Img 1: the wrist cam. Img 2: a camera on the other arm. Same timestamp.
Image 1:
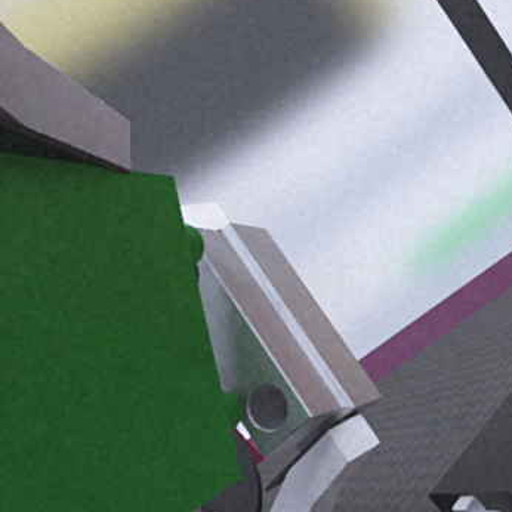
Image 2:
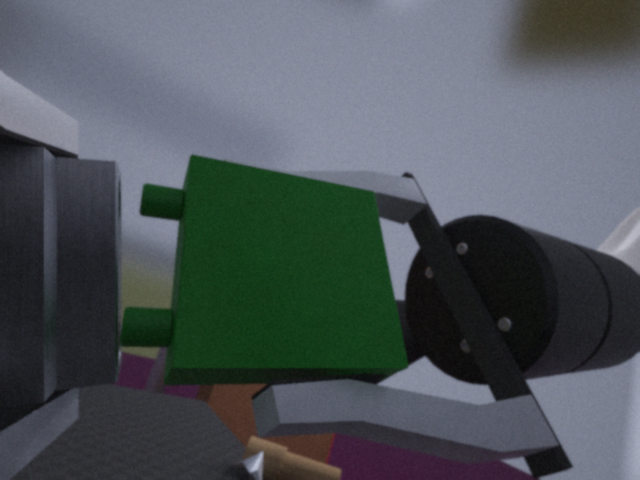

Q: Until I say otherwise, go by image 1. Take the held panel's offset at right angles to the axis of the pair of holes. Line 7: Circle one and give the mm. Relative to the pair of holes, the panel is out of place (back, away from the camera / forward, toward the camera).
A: Back, away from the camera, 1.5 mm
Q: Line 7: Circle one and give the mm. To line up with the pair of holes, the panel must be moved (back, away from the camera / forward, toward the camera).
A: Forward, toward the camera, 1.5 mm
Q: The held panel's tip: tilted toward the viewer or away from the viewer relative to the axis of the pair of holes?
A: away
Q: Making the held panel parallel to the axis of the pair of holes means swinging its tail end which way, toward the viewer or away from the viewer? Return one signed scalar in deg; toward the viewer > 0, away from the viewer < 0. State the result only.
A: -4
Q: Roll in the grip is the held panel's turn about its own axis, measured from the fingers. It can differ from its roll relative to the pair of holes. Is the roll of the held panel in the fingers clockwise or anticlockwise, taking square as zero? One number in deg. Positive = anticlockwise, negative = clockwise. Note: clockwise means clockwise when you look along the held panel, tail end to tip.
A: 8
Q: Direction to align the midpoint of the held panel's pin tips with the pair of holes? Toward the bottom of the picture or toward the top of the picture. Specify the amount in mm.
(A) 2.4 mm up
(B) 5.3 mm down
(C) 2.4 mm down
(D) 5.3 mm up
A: C
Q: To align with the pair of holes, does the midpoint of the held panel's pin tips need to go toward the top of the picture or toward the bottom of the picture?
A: down
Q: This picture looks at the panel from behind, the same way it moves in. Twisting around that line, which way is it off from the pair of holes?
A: Clockwise.
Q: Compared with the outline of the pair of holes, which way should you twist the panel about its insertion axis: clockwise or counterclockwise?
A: Twist it counterclockwise.
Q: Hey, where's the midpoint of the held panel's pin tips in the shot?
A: (206, 329)
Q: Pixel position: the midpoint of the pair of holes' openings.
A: (222, 340)
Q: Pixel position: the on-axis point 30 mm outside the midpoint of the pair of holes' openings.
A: (84, 353)
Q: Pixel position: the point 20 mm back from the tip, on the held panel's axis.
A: (126, 347)
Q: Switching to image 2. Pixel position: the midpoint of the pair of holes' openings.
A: (119, 269)
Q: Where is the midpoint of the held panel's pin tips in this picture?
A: (132, 257)
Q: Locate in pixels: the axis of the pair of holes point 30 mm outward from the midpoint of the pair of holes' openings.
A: (249, 266)
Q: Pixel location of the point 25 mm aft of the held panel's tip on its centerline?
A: (239, 267)
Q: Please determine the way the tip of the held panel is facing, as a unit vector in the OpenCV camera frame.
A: [-0.91, -0.13, -0.40]
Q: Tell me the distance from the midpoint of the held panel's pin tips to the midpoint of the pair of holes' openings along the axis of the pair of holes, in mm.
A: 2.7 mm
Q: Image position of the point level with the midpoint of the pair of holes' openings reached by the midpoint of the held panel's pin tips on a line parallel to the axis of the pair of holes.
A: (119, 257)
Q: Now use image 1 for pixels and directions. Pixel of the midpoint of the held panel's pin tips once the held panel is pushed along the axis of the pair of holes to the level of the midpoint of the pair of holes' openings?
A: (215, 328)
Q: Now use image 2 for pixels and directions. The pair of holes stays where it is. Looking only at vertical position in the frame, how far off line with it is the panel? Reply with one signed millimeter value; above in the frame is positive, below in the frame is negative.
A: +2.8 mm
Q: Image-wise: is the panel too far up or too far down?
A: Too far up
